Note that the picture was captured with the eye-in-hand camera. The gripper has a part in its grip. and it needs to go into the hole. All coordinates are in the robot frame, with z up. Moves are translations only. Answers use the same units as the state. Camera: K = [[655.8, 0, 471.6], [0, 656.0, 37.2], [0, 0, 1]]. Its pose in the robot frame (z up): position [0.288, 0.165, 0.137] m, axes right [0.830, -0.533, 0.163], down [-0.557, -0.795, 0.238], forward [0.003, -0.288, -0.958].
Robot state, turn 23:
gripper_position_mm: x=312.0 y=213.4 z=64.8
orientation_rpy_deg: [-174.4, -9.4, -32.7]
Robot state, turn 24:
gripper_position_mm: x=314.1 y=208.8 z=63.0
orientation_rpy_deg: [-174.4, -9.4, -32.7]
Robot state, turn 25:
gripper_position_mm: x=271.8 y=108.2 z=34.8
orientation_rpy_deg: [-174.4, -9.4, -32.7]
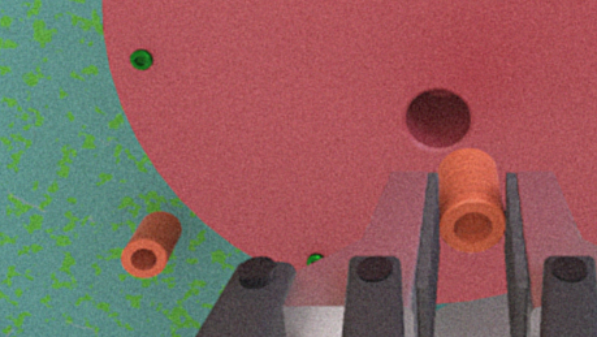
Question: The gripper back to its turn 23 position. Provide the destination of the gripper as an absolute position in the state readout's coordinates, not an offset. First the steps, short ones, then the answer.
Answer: Now at x=271.8 y=108.2 z=34.8
Move by x=40.2 y=105.2 z=30.0
x: 271.8 + 40.2 = 312.0
y: 108.2 + 105.2 = 213.4
z: 34.8 + 30.0 = 64.8
So: x=312.0 y=213.4 z=64.8
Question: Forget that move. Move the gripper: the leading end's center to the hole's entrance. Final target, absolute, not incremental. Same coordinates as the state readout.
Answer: x=271.2 y=114.0 z=17.9
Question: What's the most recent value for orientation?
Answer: [-174.4, -9.4, -32.7]
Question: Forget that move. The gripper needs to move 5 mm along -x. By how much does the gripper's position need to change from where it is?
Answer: x=-5.0 y=0.0 z=0.0
